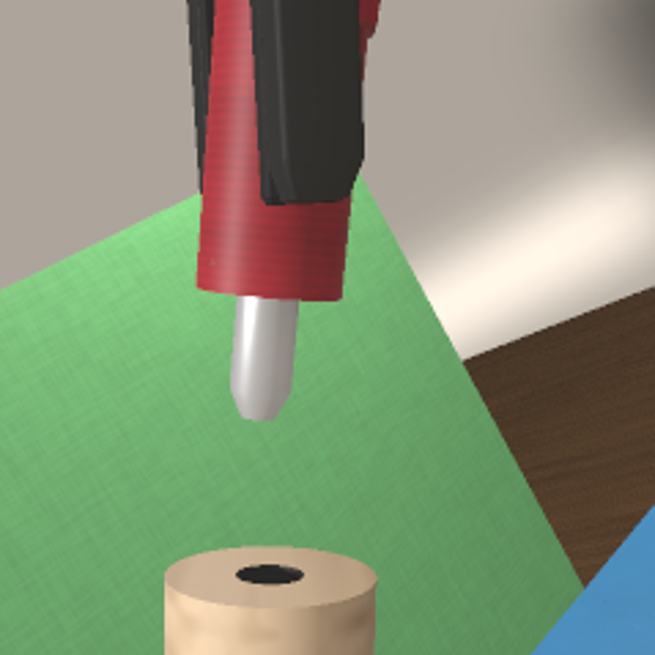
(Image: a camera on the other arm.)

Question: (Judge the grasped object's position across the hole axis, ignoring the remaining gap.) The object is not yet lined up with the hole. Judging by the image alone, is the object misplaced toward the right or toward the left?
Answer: Toward the left
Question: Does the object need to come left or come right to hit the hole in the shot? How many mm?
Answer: Right, 0.8 mm
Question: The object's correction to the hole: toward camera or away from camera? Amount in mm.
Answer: Toward camera, 1.4 mm.
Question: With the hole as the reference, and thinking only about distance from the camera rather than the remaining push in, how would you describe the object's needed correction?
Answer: Closer to the camera
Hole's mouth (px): (270, 574)
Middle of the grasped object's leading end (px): (257, 417)
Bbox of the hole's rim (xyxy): [235, 564, 304, 584]
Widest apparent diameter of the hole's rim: 69 px
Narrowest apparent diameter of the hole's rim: 20 px
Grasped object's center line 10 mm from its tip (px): (271, 262)
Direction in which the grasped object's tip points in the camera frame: [-0.08, 0.97, 0.23]
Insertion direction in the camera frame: [0.00, 0.98, 0.20]
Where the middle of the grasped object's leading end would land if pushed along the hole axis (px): (257, 568)
